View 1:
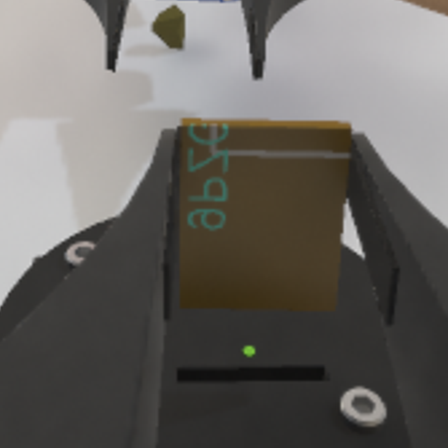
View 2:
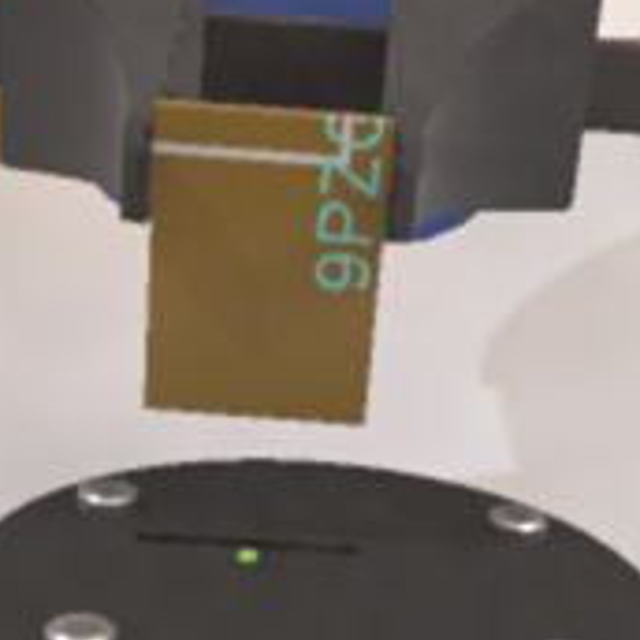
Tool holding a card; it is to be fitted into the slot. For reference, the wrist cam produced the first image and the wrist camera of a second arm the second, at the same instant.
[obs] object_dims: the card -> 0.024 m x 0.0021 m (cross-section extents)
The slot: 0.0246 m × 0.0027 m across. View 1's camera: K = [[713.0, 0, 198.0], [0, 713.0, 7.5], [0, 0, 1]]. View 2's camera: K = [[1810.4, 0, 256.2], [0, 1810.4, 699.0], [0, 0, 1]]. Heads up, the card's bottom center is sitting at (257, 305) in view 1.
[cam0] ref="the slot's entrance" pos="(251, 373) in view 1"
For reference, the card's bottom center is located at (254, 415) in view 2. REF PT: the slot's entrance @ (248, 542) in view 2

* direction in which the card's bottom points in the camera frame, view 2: [-0.07, 0.88, 0.47]
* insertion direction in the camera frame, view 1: [-0.01, 0.94, 0.33]
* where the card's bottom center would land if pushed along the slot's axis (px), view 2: (246, 539)
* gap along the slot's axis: 15 mm
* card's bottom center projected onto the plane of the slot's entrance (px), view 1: (253, 377)
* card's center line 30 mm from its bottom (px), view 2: (273, 130)

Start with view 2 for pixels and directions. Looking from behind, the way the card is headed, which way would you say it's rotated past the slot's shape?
Clockwise.

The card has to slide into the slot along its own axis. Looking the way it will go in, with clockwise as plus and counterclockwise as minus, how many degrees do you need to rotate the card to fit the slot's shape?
-2.7°
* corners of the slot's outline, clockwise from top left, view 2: (138, 530), (357, 544), (358, 553), (137, 540)

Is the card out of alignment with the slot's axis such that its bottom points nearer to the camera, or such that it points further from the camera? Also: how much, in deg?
0.0°

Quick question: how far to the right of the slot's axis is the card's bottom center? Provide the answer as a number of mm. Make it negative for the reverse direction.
0

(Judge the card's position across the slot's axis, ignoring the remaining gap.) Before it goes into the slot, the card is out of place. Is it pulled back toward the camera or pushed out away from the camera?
Pushed out

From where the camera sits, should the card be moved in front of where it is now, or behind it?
in front
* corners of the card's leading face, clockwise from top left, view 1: (180, 299), (333, 302), (335, 312), (179, 308)

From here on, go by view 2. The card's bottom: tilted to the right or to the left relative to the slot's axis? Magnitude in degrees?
0.0°
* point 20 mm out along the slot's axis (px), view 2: (260, 369)
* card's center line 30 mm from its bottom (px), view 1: (265, 135)
